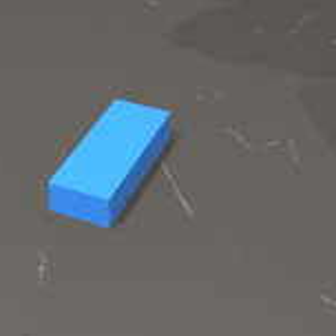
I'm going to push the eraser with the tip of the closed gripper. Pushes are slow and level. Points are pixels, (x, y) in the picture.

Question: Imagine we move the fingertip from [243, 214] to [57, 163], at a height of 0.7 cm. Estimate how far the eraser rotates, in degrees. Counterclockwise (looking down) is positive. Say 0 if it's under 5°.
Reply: -60
